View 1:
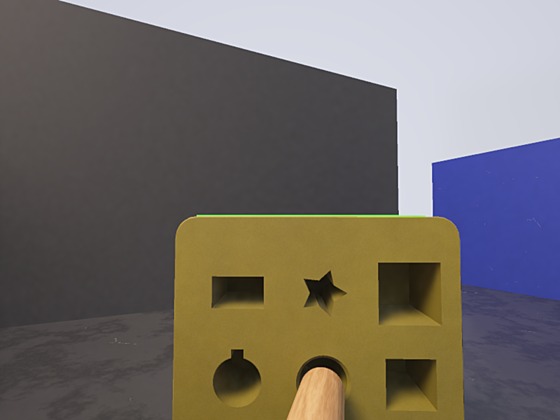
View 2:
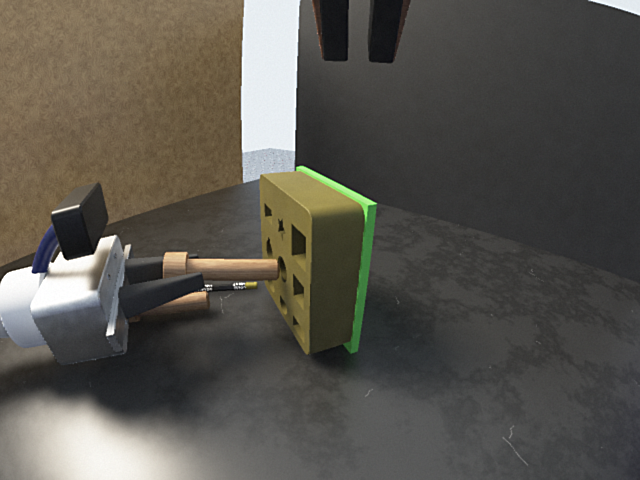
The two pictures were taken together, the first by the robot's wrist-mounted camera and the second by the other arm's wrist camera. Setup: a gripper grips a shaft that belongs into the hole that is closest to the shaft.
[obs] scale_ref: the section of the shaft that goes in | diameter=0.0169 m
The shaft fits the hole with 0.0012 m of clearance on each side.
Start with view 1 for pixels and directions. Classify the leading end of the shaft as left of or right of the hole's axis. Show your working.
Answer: Tip at (322, 388), hole at (323, 383)
Gap along the axis ≈ 3.0 mm
Pushed straight in, it lands at (321, 385)
Its miss has a component of 2.0 px left
Scale that way ≈ 2.52 px/mm
Offset = 2.0 / 2.52 = 0.8 mm
Answer: left
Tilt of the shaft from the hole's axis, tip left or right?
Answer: right
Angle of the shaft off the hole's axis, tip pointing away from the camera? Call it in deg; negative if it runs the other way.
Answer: 8
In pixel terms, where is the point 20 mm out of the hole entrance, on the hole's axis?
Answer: (329, 412)
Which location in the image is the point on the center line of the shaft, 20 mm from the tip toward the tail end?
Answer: (318, 412)
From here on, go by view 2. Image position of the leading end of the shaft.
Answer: (278, 270)
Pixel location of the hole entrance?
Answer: (282, 269)
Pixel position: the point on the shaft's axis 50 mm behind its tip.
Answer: (215, 269)
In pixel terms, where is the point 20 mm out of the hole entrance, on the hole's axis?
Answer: (258, 273)
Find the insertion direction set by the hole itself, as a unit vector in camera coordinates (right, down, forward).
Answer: [0.90, -0.15, 0.40]
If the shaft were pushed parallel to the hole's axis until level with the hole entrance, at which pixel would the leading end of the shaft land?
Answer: (281, 269)
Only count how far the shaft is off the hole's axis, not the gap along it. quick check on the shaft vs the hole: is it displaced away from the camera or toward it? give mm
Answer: away from the camera, 0.9 mm
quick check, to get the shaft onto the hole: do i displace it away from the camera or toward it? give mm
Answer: toward the camera, 0.9 mm
